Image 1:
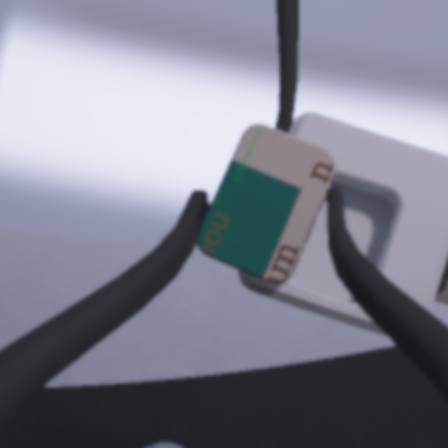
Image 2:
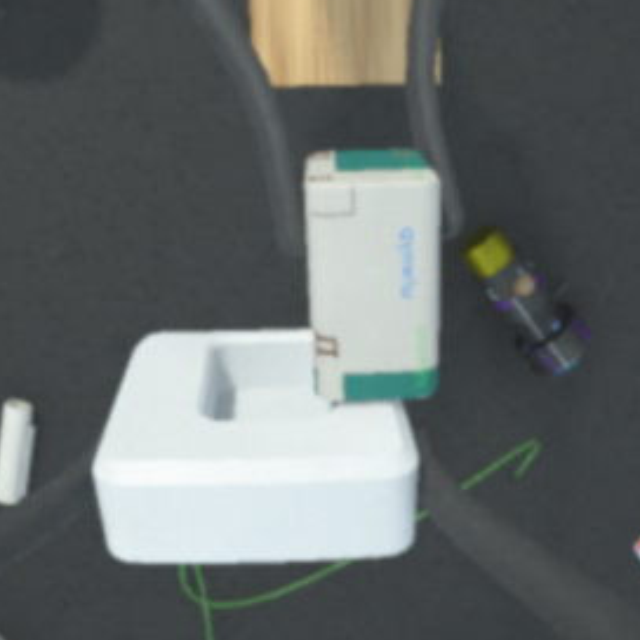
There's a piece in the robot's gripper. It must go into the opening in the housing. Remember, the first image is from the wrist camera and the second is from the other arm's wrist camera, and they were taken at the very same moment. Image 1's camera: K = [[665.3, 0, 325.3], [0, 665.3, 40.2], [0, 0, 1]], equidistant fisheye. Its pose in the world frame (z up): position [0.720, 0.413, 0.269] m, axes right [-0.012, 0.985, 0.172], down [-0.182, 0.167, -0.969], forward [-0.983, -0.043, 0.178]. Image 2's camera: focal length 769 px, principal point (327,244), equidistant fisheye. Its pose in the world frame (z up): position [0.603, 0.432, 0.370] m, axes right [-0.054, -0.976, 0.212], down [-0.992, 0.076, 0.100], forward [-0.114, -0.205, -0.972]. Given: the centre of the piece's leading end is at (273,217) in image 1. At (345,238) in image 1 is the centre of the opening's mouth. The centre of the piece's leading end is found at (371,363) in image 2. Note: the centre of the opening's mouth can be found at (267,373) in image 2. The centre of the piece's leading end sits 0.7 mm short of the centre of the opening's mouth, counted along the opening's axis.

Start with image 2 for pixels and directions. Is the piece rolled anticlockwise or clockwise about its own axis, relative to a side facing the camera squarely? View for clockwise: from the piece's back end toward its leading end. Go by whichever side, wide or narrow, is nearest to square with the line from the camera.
Anticlockwise
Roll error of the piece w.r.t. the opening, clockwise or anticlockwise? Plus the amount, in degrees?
3 degrees clockwise
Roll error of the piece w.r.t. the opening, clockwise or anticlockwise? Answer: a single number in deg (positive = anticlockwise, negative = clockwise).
-3
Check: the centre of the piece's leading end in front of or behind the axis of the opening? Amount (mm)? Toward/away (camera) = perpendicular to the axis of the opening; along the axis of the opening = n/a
1.7 mm behind
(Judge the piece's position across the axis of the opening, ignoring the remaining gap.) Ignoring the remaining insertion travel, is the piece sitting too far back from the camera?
Yes.
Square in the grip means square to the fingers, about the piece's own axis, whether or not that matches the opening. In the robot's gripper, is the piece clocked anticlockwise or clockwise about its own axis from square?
Clockwise
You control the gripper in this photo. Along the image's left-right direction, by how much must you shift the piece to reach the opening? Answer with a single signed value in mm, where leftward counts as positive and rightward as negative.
+16.7 mm
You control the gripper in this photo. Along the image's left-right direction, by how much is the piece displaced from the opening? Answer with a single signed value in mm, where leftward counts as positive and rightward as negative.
-16.7 mm
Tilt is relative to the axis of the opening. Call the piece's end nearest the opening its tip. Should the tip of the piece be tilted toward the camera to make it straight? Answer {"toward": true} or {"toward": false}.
{"toward": false}
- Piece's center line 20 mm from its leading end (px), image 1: (269,208)
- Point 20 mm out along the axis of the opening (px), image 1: (350,228)
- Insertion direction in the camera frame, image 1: [-0.02, 0.38, 0.92]
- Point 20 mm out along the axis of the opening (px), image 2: (262,254)
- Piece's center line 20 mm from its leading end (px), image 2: (369,243)
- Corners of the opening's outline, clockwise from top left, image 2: (213,338), (322,335), (333,415), (200,419)
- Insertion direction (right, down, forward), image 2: [0.01, 0.95, 0.31]
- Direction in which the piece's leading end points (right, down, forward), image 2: [0.03, 0.96, 0.28]
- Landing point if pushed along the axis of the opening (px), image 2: (371,367)
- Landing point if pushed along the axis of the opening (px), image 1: (273,217)
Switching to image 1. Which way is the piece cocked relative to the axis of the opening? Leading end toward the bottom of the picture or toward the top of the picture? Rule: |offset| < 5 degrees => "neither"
neither
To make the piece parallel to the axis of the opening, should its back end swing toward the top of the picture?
Yes
